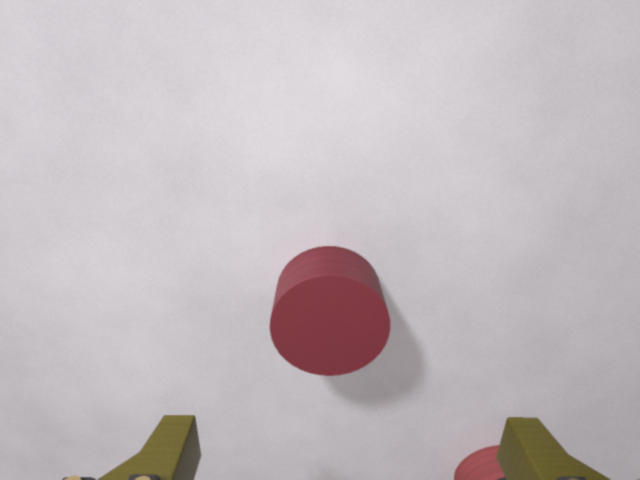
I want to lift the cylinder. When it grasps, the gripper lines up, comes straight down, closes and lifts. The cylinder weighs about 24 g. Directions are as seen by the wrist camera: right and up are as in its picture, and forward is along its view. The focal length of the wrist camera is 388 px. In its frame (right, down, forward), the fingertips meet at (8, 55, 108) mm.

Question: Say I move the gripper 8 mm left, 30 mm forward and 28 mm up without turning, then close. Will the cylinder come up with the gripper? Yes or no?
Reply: Yes

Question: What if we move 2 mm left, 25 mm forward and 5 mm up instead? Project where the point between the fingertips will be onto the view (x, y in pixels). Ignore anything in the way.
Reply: (339, 387)

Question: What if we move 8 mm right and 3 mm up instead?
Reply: (379, 425)

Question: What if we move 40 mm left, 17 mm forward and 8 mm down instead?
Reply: (221, 437)

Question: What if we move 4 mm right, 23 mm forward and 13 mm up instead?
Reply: (357, 364)

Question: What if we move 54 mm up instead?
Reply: (350, 242)
